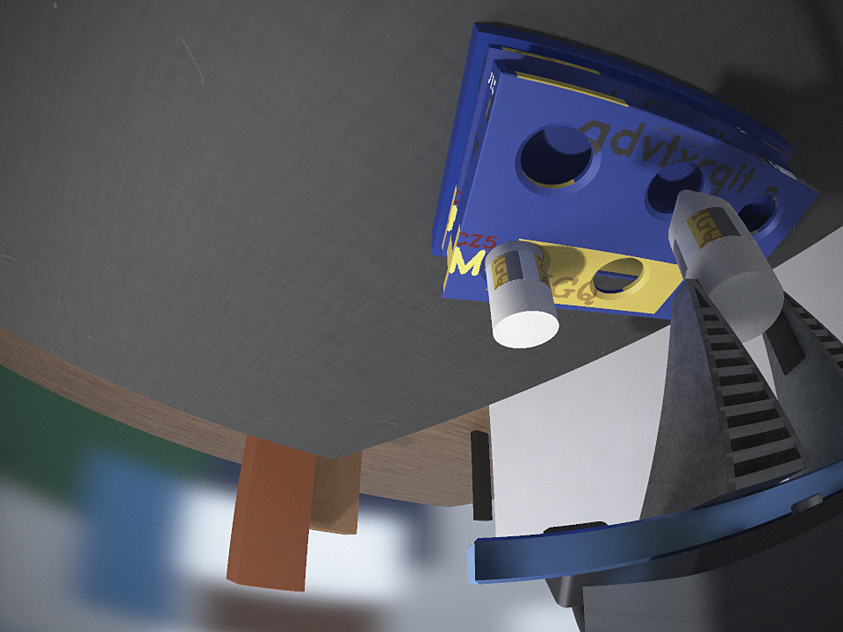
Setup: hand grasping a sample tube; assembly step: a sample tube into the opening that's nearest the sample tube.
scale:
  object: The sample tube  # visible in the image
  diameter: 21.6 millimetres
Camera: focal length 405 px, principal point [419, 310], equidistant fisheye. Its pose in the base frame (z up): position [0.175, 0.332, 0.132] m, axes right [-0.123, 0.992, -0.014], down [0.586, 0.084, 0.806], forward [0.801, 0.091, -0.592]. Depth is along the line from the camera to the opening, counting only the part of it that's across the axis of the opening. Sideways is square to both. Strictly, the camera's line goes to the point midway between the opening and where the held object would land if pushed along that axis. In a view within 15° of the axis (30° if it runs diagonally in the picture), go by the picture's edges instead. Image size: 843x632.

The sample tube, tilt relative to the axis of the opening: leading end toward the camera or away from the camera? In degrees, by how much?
16 degrees away
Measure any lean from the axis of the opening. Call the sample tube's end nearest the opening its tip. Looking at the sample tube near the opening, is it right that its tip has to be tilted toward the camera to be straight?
Yes
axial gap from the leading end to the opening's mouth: 8.7 mm
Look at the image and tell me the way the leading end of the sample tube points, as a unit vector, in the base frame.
[0.12, 0.25, -0.96]
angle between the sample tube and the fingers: 15 degrees
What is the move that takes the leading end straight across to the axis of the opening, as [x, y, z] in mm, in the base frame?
[3.9, 4.6, 0.0]
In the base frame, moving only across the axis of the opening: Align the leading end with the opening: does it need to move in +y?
yes
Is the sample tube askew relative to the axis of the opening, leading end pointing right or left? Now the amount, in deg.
1 degree right
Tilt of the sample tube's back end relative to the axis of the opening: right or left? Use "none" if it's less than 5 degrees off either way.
none
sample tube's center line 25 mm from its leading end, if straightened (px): [720, 256]
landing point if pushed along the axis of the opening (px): [674, 180]
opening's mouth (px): [678, 192]
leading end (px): [685, 197]
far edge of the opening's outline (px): [690, 210]
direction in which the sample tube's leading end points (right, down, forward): [0.24, -0.68, 0.69]
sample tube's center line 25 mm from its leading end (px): [710, 242]
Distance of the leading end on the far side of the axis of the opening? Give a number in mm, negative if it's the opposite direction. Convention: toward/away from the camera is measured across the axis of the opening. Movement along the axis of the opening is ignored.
-6.0
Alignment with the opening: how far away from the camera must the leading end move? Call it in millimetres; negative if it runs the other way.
6.0
